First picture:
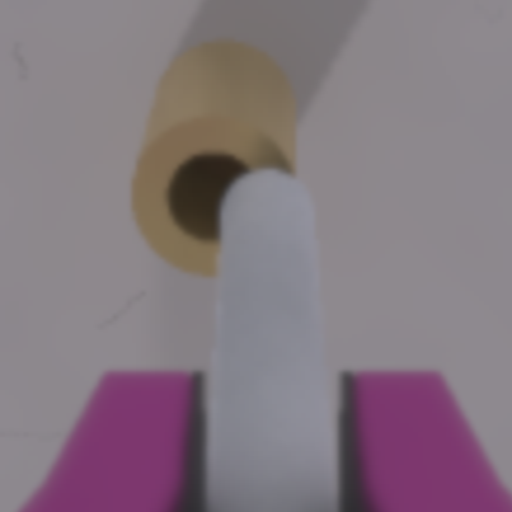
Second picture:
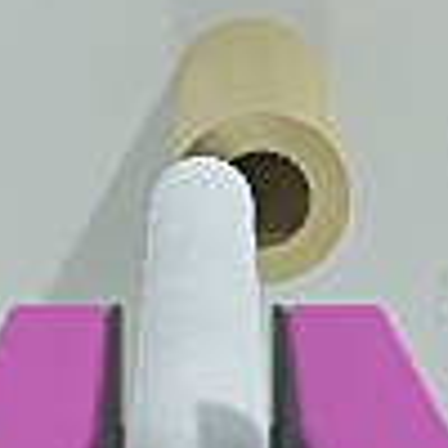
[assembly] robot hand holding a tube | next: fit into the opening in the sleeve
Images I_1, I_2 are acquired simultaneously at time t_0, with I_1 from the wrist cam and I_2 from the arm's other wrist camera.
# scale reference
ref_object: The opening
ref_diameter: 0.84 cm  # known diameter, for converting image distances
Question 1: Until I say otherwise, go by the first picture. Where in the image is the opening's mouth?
(213, 197)
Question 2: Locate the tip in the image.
(267, 213)
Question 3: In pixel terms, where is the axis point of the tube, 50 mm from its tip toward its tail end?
(270, 444)
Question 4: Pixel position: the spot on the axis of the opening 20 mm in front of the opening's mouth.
(205, 262)
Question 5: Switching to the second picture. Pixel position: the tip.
(202, 205)
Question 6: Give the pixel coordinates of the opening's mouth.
(260, 199)
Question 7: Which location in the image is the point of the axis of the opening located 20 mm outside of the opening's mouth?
(269, 278)
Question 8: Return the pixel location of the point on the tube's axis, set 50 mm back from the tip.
(199, 412)
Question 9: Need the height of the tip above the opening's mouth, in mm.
3.4 mm
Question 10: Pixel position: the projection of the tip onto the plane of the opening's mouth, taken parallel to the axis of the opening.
(201, 193)
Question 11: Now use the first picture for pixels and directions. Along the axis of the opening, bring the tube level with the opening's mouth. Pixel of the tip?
(268, 203)
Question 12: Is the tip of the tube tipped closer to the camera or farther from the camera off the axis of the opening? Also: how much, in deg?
closer, 2.5 degrees
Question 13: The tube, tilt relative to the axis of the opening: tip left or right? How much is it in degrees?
left, 1.0 degrees
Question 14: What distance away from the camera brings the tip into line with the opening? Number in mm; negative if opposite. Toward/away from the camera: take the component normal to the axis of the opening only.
-0.2
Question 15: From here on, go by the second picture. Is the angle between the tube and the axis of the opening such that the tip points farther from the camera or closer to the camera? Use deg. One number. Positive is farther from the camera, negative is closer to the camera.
2.6
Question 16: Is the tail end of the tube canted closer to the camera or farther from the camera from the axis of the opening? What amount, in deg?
closer, 2.6 degrees
